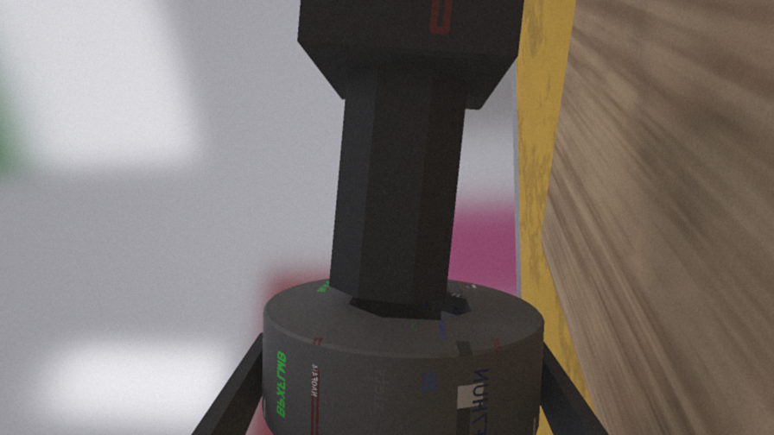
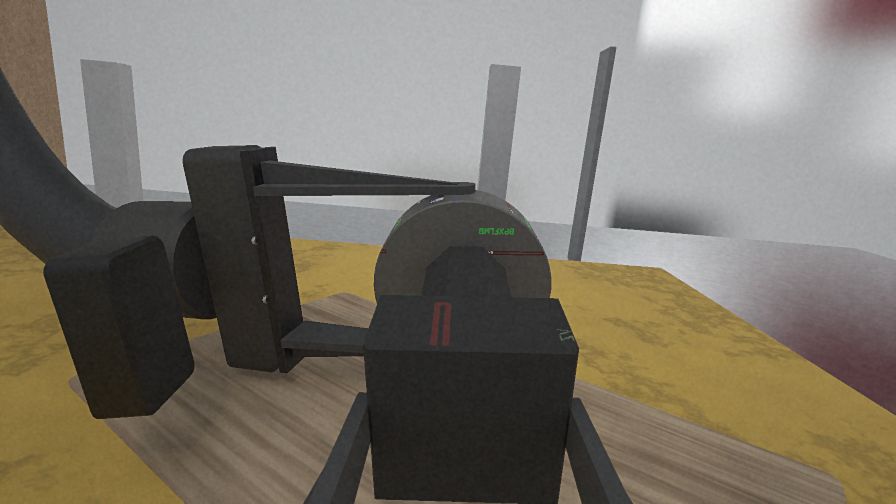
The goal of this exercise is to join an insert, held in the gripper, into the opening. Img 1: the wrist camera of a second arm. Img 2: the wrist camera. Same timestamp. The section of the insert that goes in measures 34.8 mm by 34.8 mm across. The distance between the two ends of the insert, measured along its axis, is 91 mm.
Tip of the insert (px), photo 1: (388, 286)
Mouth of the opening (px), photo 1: (411, 300)
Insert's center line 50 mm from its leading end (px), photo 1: (403, 126)
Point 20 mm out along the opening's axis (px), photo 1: (413, 236)
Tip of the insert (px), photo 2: (465, 282)
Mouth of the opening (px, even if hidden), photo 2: (465, 293)
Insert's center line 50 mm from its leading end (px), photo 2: (466, 345)
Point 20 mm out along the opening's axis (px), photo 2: (465, 313)
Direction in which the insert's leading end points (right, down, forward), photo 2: [0.03, -0.38, 0.93]
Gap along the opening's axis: 3.9 mm
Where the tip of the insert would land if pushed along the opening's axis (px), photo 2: (465, 279)
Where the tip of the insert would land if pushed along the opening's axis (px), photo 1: (388, 299)

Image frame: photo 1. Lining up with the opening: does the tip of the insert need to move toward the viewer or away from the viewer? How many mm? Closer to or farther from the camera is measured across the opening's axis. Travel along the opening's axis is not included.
Toward, 0.3 mm
